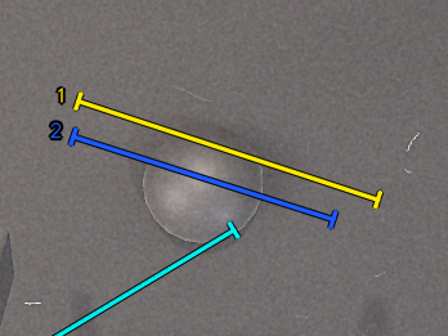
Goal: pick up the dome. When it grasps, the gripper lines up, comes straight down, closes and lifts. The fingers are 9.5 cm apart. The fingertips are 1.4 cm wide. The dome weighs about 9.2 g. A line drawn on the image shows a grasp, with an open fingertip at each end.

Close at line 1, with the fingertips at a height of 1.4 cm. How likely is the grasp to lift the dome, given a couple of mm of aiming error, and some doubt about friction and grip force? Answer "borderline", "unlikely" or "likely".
unlikely
